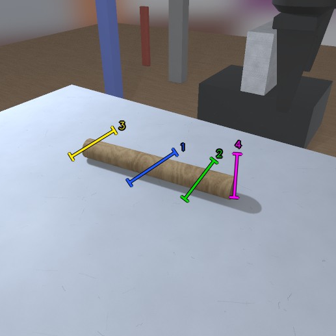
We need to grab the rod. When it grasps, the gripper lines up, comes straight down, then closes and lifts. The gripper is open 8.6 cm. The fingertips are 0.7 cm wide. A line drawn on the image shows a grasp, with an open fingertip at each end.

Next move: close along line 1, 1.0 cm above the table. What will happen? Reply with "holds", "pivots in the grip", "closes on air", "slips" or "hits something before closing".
holds
